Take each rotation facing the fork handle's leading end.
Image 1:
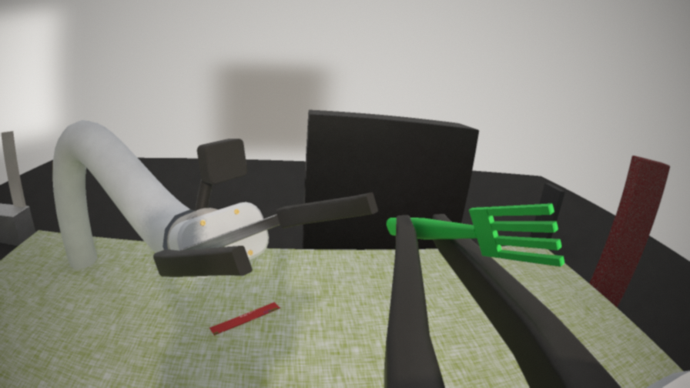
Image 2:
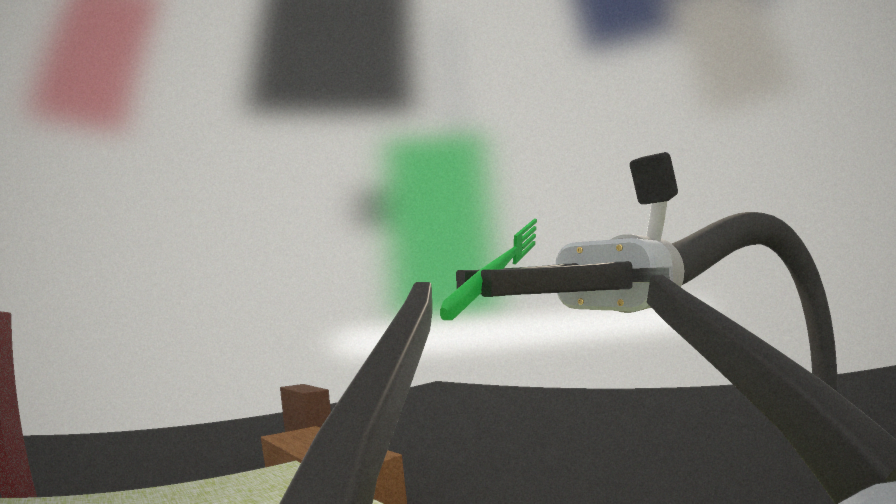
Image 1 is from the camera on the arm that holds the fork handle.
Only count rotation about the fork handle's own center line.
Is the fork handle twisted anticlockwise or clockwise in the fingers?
Clockwise

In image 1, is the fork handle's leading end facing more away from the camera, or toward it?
Away
